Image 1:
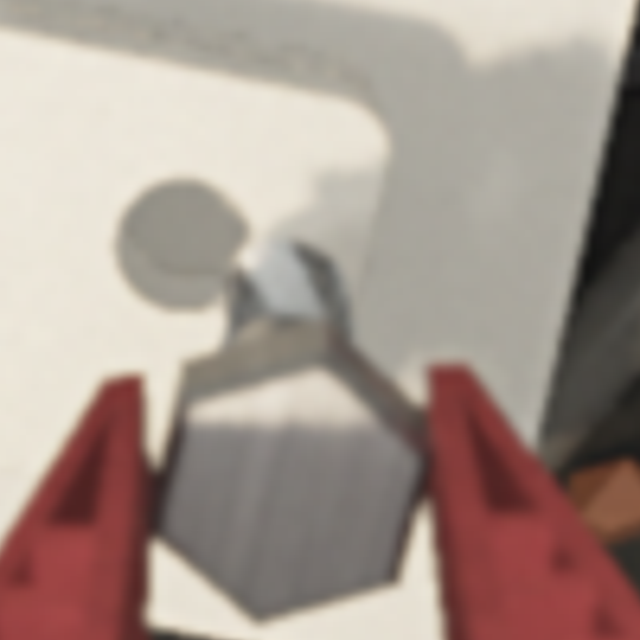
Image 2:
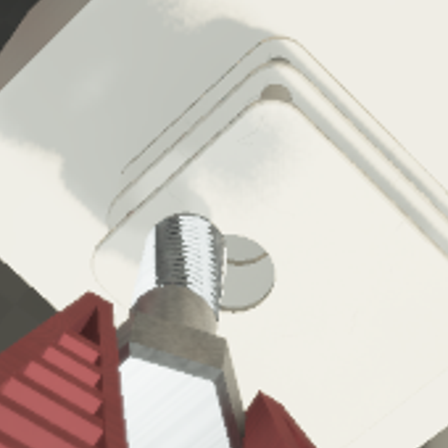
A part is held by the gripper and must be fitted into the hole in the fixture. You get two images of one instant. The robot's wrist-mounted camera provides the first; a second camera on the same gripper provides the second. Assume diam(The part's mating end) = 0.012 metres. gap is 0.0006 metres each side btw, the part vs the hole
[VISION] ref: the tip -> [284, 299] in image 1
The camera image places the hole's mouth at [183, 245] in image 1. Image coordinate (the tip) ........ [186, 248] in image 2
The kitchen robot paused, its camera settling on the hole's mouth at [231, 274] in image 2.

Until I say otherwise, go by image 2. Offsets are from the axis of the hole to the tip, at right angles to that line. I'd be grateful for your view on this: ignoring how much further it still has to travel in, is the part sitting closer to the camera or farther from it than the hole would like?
closer
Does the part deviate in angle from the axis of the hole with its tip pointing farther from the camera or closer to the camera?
farther
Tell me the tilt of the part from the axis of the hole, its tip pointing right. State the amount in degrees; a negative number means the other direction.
-0.5
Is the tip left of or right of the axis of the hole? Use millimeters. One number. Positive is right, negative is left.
-7.3
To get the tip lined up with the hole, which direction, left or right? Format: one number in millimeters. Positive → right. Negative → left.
7.3
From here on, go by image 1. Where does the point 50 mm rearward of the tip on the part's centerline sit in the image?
[290, 480]
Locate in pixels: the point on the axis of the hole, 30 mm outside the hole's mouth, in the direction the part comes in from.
[168, 318]
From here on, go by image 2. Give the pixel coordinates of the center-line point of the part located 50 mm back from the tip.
[154, 416]
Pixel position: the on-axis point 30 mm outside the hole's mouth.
[218, 371]
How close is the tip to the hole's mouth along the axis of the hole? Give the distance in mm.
8.4 mm
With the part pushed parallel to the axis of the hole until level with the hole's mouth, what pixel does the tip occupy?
[191, 225]
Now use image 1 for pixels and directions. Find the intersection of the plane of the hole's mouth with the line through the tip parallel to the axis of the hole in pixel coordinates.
[284, 280]
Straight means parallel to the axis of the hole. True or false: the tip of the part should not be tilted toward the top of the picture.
True
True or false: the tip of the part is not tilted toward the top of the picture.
False
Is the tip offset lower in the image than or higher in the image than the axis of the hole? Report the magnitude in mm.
lower, 3.3 mm
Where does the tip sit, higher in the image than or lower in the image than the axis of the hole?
lower
